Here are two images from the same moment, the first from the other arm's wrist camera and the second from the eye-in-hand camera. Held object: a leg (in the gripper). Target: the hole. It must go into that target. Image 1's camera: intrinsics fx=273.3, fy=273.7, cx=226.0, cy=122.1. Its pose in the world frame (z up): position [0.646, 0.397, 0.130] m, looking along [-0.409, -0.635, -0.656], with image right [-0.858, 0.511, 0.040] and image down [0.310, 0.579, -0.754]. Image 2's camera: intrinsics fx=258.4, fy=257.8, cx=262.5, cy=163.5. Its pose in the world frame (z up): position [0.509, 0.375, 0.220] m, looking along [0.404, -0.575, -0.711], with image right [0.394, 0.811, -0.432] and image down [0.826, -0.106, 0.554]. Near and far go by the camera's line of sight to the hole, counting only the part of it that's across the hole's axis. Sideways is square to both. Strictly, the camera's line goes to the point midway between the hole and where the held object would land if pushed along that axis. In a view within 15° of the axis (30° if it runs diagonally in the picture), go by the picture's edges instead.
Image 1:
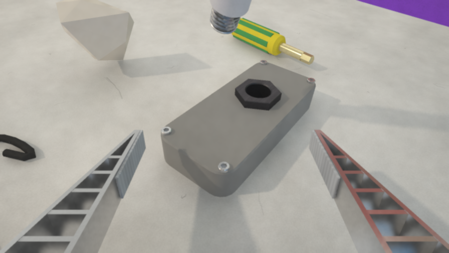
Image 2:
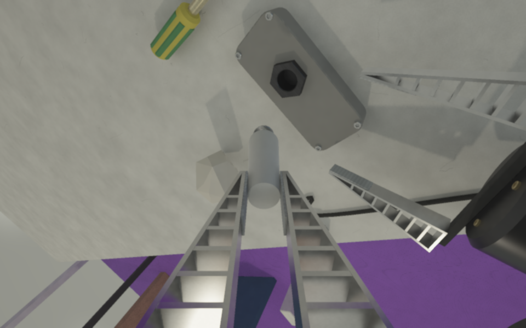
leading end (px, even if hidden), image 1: [223, 23]
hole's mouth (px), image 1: [258, 90]
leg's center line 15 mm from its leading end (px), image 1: [229, 2]
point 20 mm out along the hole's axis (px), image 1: [262, 63]
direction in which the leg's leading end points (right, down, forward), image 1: [-0.22, 0.40, 0.89]
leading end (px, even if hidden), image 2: [263, 135]
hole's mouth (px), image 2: [286, 80]
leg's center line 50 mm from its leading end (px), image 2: [263, 169]
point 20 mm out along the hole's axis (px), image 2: [276, 89]
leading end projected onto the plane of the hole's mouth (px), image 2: [286, 110]
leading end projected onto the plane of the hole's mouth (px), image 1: [221, 91]
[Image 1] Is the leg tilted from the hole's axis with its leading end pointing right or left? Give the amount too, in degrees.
left, 13°
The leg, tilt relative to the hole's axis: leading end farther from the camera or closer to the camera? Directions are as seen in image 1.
farther
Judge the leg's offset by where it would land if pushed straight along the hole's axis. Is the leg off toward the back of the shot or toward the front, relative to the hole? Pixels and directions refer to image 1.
Toward the front
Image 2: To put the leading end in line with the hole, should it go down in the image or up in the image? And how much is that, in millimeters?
up, 17 mm
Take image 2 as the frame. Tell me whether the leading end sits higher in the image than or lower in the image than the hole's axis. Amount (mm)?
lower, 17 mm
